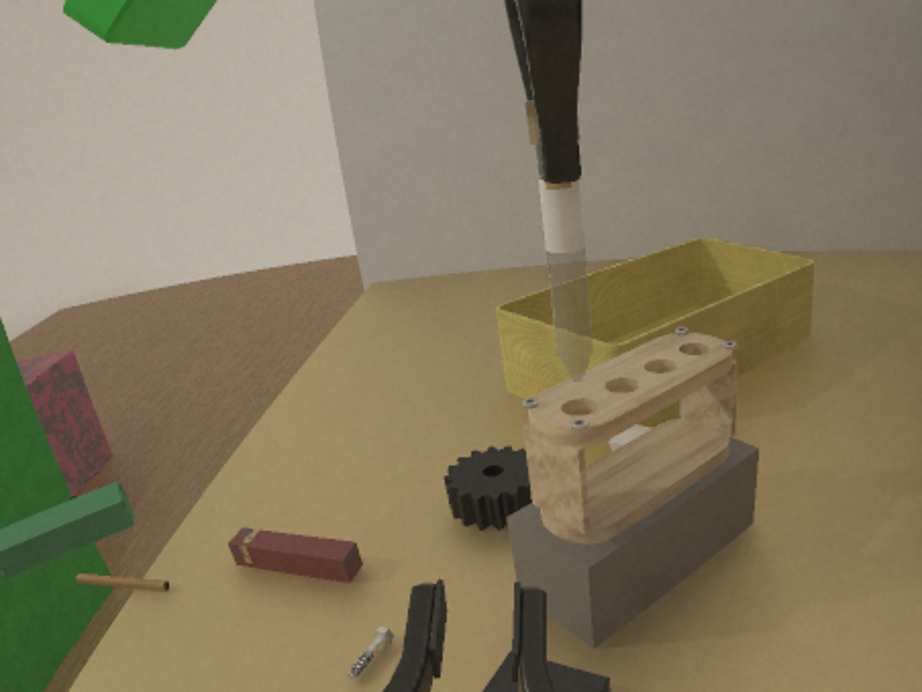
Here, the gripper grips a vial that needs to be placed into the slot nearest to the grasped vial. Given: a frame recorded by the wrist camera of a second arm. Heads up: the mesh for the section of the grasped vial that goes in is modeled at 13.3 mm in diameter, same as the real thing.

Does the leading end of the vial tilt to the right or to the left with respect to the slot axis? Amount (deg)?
0°

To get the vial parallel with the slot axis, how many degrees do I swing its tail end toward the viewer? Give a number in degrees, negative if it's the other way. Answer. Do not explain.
0

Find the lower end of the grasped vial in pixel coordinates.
(577, 380)

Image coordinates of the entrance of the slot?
(579, 407)

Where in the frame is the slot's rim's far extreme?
(579, 398)

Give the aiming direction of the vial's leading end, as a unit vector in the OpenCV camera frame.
[0.11, 0.86, 0.49]

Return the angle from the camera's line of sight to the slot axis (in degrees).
63

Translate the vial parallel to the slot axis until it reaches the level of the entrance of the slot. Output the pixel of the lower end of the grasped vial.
(579, 407)
